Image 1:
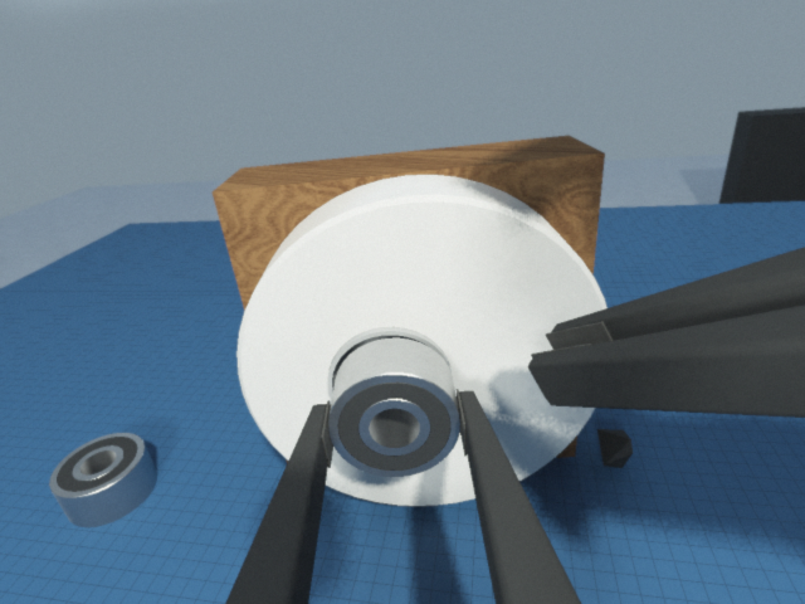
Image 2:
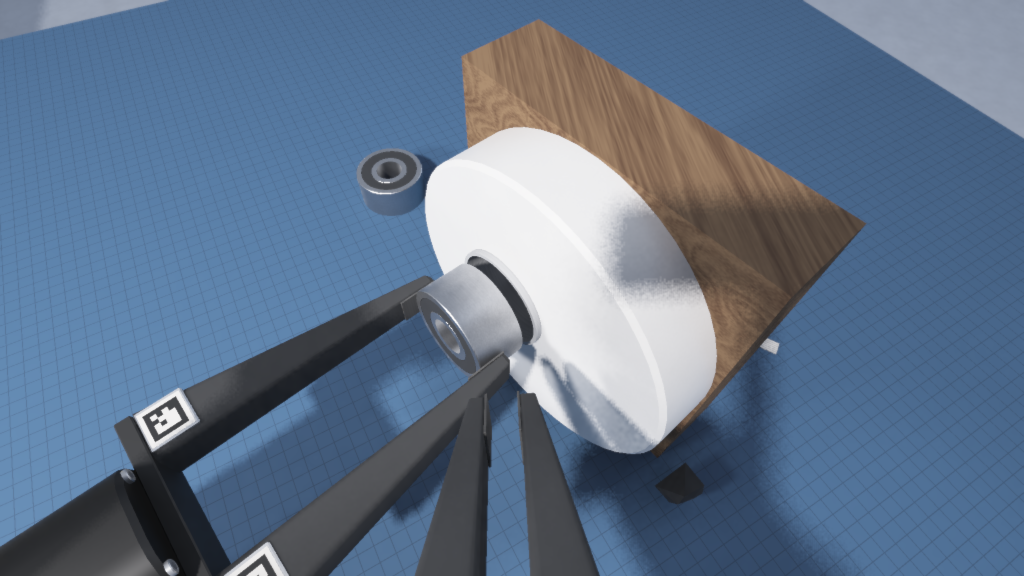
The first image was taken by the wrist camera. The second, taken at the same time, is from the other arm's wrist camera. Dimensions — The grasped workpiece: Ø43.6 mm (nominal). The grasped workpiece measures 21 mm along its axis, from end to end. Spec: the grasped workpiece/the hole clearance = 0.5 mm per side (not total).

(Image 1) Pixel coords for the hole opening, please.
(390, 384)

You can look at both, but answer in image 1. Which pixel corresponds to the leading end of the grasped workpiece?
(394, 389)

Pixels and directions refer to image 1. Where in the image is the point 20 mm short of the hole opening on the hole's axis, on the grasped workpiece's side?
(390, 420)

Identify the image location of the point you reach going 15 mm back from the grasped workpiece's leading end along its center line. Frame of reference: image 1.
(394, 416)

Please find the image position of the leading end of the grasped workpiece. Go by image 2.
(488, 308)

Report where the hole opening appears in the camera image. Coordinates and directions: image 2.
(498, 299)

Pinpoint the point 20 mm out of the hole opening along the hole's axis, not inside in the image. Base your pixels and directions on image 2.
(462, 326)

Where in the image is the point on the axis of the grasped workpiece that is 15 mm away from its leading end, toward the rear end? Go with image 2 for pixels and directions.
(460, 327)

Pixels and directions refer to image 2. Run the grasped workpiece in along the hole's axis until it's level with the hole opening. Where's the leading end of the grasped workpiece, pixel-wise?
(501, 298)

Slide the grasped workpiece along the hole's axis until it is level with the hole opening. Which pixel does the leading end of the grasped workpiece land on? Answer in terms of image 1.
(394, 377)

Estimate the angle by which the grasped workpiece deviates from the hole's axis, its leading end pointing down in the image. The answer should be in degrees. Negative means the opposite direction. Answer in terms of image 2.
1

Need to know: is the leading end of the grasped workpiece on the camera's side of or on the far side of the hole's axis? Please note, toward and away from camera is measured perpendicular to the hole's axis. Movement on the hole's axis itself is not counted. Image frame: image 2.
Camera's side

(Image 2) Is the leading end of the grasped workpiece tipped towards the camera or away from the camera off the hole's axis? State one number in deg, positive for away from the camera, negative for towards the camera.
1
